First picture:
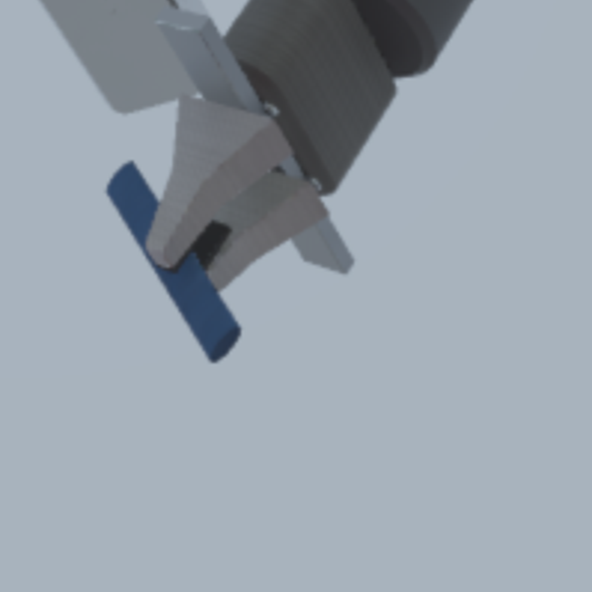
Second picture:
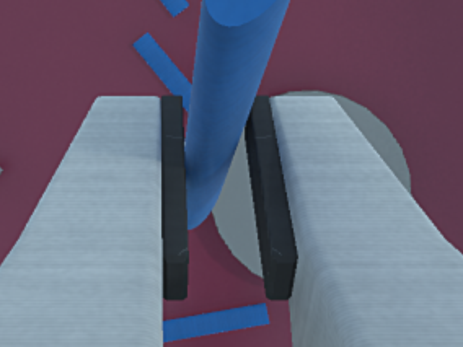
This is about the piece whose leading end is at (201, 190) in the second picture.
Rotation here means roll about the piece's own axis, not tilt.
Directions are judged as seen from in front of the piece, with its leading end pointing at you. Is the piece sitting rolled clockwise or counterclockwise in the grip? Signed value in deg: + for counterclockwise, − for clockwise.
26
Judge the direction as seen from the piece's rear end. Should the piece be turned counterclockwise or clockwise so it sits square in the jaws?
counterclockwise
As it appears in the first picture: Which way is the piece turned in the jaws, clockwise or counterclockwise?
counterclockwise
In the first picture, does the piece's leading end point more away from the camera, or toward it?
toward
